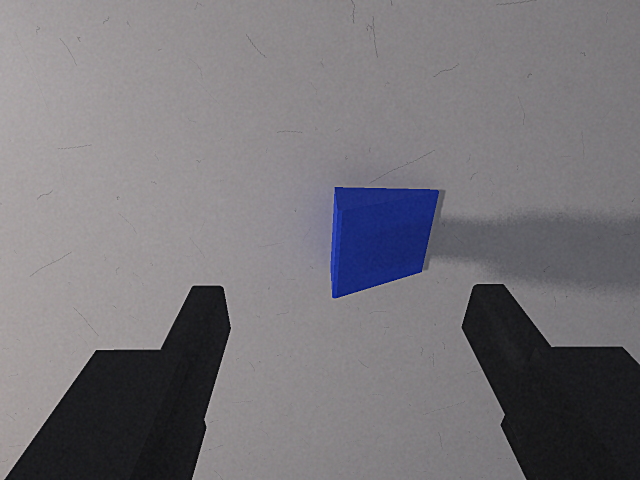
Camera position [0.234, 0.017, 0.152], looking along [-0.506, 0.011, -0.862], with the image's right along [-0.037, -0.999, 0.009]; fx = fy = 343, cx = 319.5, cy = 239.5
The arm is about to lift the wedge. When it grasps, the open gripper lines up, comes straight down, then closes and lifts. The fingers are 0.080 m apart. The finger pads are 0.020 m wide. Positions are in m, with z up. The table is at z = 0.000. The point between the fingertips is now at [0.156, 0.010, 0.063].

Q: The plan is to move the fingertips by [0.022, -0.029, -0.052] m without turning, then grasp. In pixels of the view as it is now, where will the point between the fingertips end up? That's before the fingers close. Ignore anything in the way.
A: [405, 185]

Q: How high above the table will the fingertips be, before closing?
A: 0.012 m

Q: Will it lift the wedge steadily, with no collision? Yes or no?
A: No

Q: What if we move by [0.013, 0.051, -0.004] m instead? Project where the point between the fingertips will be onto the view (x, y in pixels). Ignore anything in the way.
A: [190, 273]

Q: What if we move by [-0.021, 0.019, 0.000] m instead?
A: [295, 349]

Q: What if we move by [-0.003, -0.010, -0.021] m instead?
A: [368, 275]

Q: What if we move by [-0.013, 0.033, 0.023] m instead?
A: [241, 394]

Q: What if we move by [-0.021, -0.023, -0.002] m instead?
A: [407, 342]

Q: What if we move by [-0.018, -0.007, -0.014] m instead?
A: [360, 314]

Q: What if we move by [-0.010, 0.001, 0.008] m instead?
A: [347, 344]

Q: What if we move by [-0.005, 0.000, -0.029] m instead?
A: [341, 268]
